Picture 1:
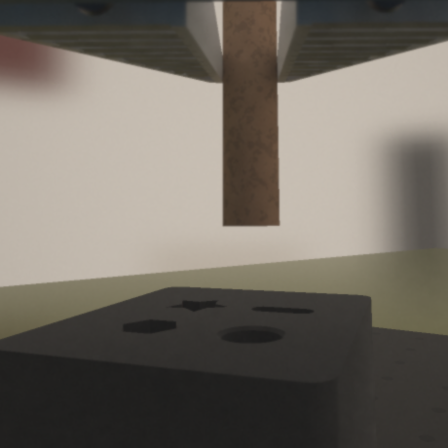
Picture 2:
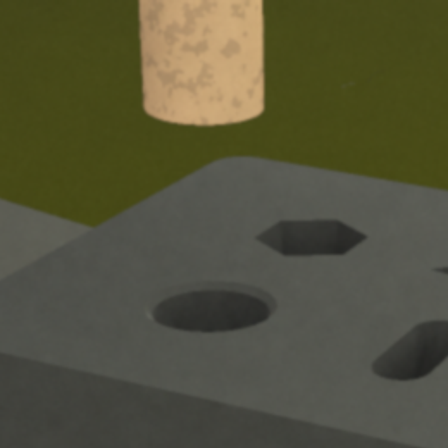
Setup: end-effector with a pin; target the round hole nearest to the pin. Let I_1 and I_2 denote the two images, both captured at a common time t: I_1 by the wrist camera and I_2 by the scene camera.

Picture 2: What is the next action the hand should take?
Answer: It's lined up and straight, so push it straight in.
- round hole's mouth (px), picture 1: [251, 333]
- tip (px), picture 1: [251, 225]
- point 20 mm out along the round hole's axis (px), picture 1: [251, 248]
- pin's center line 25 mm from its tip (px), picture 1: [250, 124]
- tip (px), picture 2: [204, 106]
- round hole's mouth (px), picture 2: [211, 305]
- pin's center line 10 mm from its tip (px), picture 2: [201, 21]
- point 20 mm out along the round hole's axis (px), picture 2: [205, 150]
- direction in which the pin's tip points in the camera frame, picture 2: [-0.04, 0.87, 0.49]
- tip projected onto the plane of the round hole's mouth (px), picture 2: [211, 305]
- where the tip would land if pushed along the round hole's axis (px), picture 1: [251, 333]
